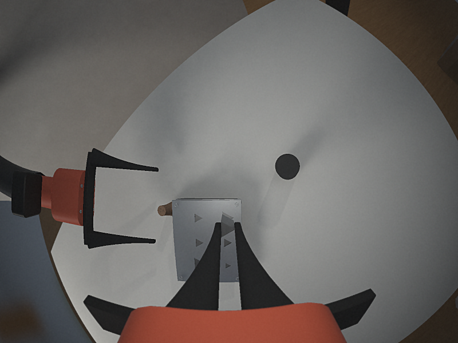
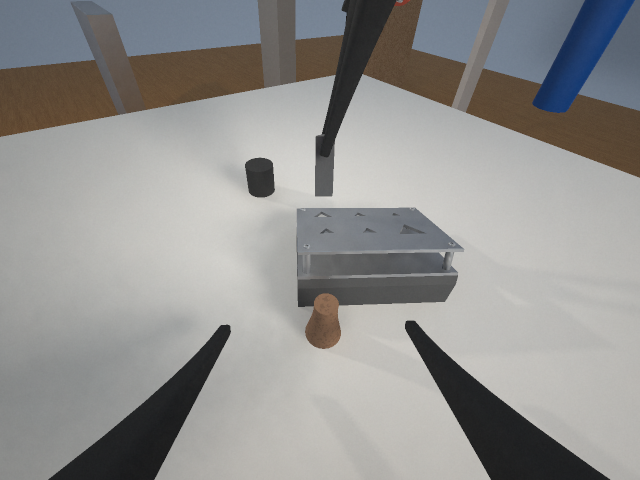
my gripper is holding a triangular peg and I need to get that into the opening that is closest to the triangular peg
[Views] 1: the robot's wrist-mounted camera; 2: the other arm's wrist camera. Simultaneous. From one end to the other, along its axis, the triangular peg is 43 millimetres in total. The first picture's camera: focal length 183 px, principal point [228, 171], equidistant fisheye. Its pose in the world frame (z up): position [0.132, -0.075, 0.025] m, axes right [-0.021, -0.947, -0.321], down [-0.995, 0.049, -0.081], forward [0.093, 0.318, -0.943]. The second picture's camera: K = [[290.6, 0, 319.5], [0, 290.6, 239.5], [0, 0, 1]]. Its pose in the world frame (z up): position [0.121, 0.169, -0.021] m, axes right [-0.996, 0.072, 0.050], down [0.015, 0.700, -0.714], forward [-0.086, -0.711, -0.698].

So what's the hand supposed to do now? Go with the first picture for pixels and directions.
It's lined up and straight, so slide it straight in.
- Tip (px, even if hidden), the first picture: [226, 220]
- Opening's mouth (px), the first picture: [226, 217]
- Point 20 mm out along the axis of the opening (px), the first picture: [226, 221]
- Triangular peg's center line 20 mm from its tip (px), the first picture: [226, 224]
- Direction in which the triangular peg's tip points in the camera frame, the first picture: [-0.01, 0.10, 1.00]
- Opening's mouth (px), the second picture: [322, 215]
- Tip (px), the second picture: [323, 195]
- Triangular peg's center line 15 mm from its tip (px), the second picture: [323, 175]
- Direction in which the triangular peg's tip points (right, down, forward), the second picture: [-0.02, 0.91, 0.42]
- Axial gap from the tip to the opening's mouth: 15.9 mm
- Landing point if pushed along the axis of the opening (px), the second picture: [322, 215]
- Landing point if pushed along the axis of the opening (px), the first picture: [226, 218]
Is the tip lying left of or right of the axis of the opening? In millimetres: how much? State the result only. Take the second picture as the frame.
0.1 mm right
